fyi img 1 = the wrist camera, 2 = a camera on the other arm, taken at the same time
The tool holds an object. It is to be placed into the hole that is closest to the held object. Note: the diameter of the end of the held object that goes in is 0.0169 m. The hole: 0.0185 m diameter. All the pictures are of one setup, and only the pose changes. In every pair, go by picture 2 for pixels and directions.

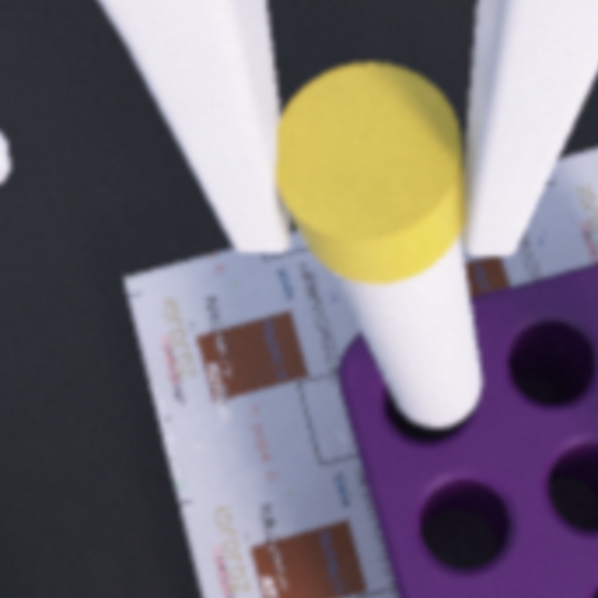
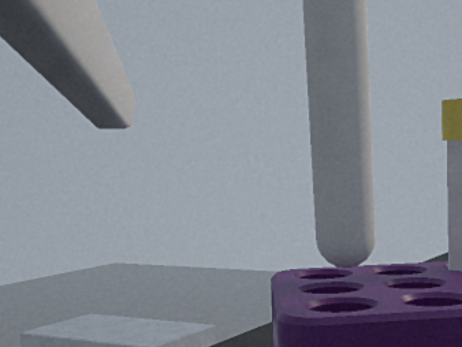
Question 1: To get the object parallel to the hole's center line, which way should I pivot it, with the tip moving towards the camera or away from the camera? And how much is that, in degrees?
Towards, 5 degrees

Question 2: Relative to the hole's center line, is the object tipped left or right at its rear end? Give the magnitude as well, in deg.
Left, 1 degree
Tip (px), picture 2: [347, 266]

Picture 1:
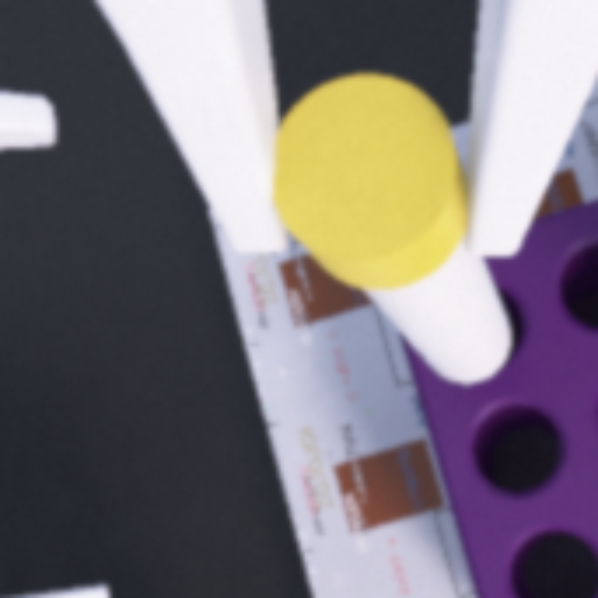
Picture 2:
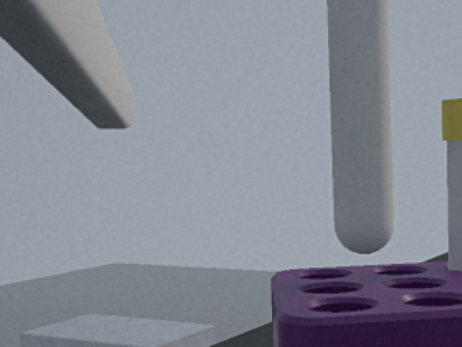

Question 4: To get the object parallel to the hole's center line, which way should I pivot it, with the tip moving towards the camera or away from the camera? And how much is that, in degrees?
0 degrees

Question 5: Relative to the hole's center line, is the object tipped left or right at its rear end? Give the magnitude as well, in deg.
0 degrees
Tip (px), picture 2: [365, 253]

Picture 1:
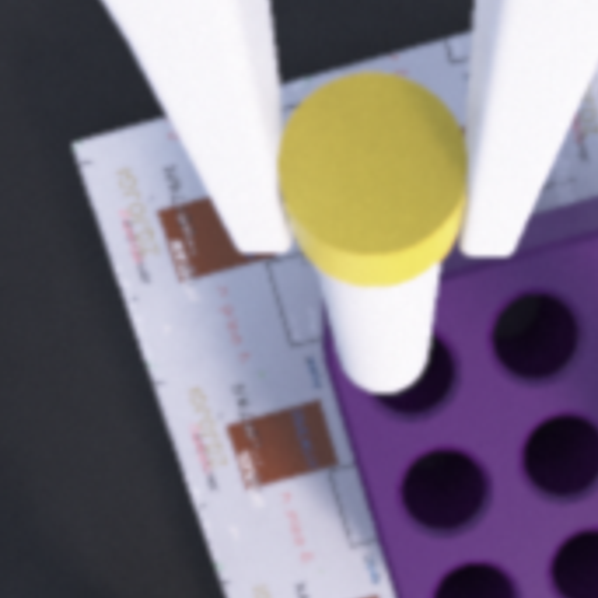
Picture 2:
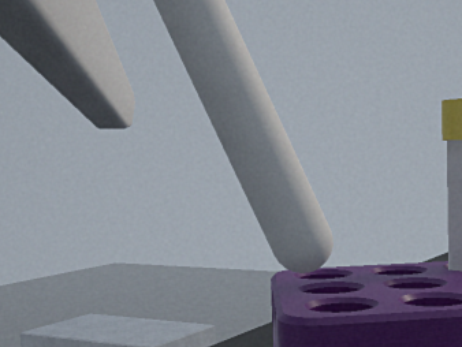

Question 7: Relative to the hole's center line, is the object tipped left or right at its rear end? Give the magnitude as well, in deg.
Left, 23 degrees
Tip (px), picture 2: [315, 269]

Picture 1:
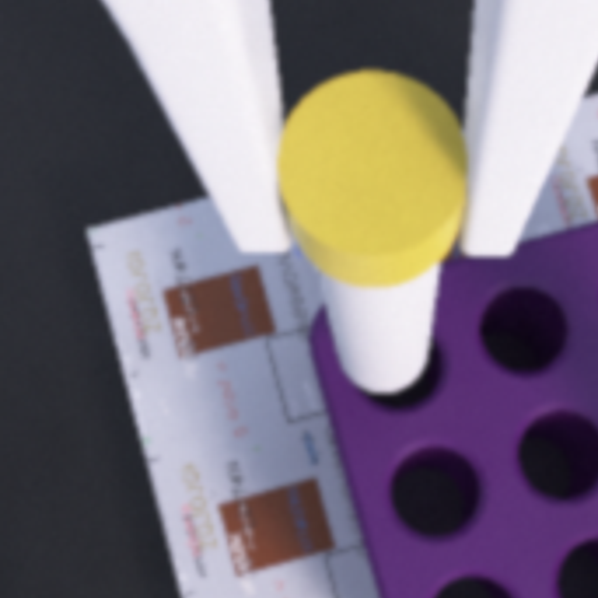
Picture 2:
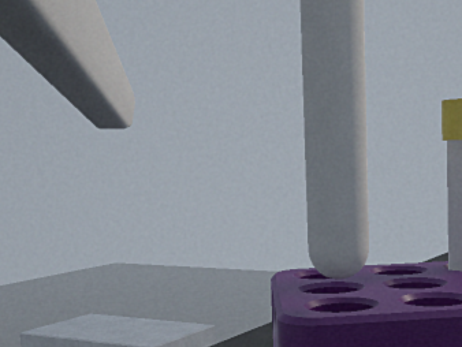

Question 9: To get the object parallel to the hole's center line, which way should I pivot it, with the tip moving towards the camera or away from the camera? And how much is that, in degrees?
Towards, 1 degree

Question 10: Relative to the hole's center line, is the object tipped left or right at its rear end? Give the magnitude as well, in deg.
0 degrees
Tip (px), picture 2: [339, 278]
